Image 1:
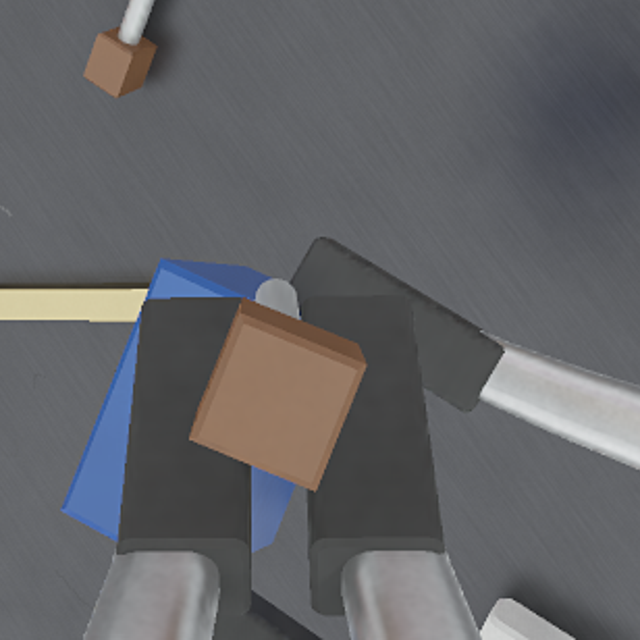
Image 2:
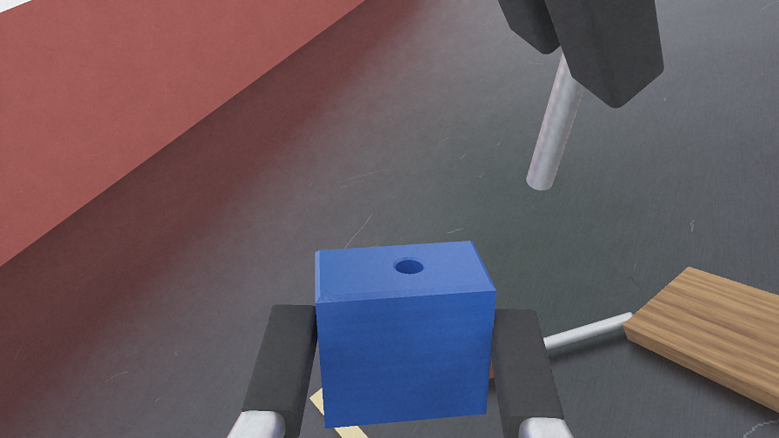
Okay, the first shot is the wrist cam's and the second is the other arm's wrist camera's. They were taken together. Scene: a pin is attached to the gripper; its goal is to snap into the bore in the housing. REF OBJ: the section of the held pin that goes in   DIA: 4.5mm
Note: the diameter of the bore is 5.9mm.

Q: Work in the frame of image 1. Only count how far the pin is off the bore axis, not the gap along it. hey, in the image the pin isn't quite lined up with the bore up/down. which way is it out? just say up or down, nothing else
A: up

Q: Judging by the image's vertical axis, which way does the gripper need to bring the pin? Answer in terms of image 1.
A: Down

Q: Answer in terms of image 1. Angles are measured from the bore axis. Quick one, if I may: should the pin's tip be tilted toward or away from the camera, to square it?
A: Toward

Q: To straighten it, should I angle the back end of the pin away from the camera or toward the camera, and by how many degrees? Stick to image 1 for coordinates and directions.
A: Away from the camera, 18 degrees

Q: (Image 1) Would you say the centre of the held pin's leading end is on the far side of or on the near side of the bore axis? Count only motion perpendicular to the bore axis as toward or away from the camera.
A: Near side

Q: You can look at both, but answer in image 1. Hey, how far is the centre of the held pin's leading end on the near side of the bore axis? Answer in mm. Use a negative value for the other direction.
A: 22.5

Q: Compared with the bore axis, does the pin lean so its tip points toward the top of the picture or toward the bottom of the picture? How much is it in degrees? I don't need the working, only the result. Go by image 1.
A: Up, 8 degrees

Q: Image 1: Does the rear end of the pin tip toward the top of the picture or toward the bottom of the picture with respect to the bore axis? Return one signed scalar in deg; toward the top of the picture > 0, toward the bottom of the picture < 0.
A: -8
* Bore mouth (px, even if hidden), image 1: (175, 403)
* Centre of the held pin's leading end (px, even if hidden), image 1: (276, 299)
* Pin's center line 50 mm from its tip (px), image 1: (277, 370)
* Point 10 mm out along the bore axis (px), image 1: (144, 408)
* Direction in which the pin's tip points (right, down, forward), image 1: [0.04, 0.02, 1.00]
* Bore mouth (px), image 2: (409, 265)
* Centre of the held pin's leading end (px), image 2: (538, 183)
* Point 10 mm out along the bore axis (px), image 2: (409, 222)
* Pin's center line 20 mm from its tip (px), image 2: (568, 85)
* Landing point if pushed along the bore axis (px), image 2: (525, 298)
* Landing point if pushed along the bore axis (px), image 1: (337, 301)
